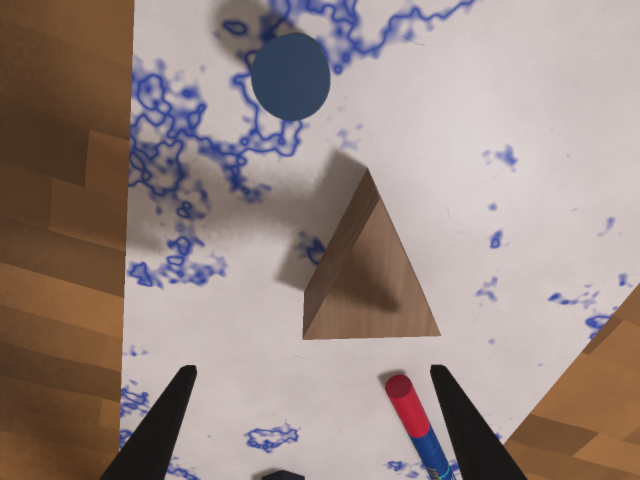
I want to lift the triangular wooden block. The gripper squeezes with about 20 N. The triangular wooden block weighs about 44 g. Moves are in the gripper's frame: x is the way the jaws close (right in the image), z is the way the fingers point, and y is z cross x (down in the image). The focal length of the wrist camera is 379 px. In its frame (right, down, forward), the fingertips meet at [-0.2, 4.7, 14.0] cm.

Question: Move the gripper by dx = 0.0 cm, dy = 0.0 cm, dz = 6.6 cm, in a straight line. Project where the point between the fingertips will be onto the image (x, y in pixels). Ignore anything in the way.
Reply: [314, 269]

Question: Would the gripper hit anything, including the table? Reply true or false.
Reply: true

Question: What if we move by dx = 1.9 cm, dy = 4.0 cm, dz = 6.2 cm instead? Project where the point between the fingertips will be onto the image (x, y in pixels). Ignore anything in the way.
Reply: [347, 332]

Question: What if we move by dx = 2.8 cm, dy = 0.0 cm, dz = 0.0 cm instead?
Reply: [391, 368]

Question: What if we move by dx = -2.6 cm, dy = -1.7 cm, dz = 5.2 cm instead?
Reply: [257, 254]
